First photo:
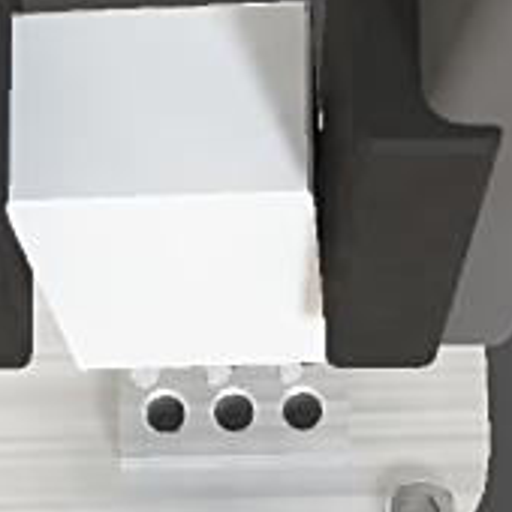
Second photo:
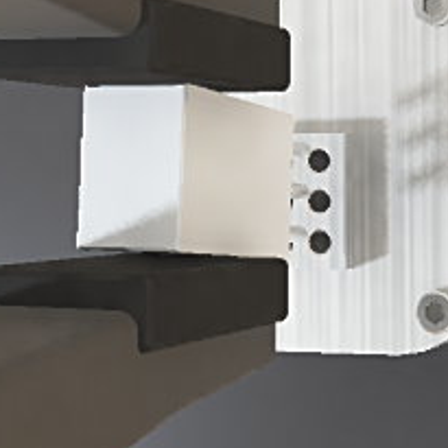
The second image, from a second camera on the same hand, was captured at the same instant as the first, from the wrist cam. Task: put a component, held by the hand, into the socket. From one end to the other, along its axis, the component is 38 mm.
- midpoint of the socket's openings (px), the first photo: [233, 378]
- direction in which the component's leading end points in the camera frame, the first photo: [0.08, 0.18, 0.98]
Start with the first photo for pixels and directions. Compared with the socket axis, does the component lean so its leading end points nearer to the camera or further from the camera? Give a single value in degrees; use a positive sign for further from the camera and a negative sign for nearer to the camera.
0
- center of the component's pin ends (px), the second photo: [282, 192]
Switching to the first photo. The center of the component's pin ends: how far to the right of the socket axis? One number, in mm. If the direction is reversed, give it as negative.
-1
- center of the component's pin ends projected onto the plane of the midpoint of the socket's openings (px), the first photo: [216, 370]
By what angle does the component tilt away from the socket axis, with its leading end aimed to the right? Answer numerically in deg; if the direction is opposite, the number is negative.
+4
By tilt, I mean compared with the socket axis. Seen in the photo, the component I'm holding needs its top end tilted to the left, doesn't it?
No
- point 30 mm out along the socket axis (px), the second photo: [194, 205]
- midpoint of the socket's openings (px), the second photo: [299, 201]
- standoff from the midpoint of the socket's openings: 7 mm
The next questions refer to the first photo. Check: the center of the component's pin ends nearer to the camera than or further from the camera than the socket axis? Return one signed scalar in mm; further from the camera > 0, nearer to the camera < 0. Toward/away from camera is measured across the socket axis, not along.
+1
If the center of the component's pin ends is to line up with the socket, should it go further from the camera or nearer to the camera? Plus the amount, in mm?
nearer, 1 mm
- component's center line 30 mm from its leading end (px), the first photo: [173, 165]
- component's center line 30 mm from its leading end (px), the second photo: [168, 173]
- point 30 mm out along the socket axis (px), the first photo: [233, 223]
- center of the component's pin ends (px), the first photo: [215, 337]
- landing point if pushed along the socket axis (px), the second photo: [304, 191]
